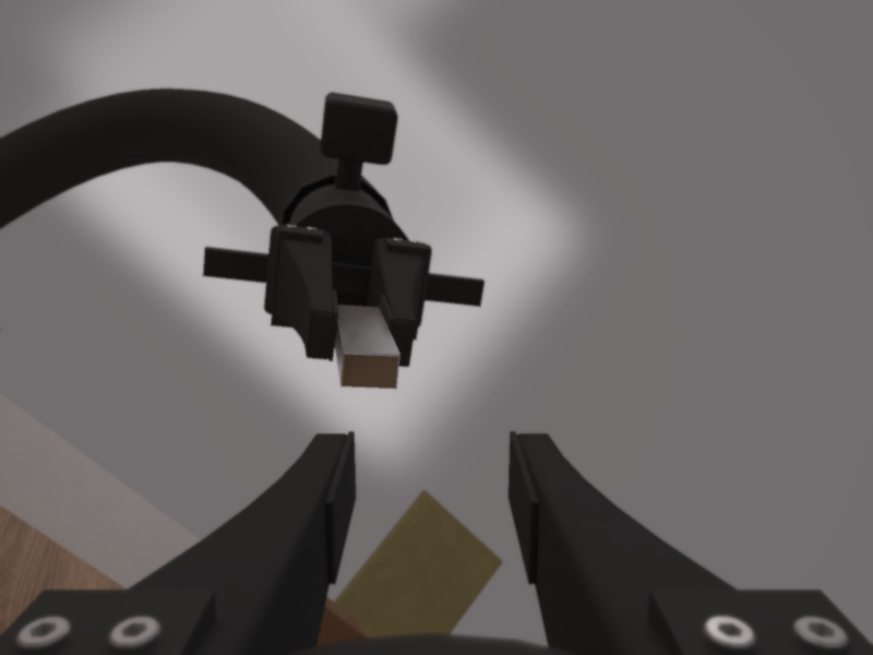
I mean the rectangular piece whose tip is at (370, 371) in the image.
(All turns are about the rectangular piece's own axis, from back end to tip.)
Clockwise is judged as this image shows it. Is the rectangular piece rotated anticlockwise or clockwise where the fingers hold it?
Anticlockwise
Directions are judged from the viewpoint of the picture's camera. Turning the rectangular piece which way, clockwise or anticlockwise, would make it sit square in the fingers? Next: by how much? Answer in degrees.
2° clockwise
